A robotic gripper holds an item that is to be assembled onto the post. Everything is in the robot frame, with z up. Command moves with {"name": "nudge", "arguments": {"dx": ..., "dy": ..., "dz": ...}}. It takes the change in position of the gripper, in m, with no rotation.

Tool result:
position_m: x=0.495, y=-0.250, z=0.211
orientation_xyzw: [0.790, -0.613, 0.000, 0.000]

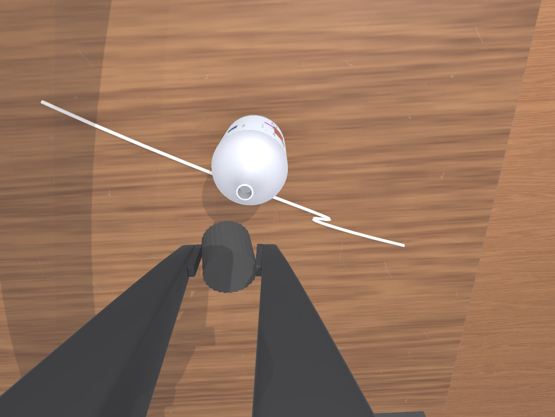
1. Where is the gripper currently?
x=0.495, y=-0.250, z=0.211

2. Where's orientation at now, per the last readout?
[0.790, -0.613, 0.000, 0.000]

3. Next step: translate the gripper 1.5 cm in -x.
{"name": "nudge", "arguments": {"dx": -0.015, "dy": 0.000, "dz": 0.000}}
